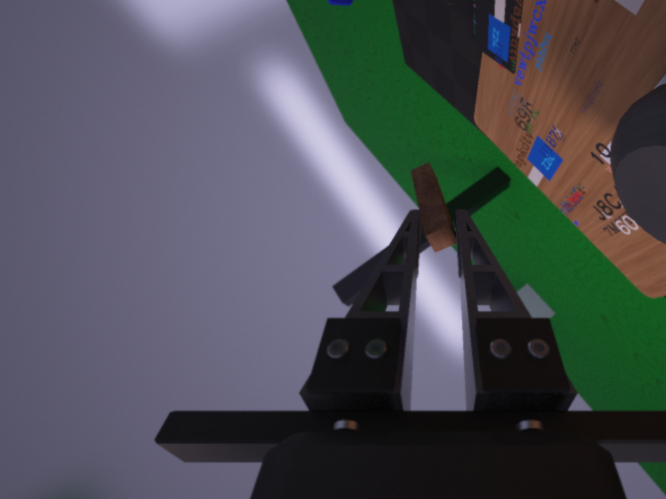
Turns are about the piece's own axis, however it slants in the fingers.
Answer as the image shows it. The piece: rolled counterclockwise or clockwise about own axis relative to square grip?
counterclockwise
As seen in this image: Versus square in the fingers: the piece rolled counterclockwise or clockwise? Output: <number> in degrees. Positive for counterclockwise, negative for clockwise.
23
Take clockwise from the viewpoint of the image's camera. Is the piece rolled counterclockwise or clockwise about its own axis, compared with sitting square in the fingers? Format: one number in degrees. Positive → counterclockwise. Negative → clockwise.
23
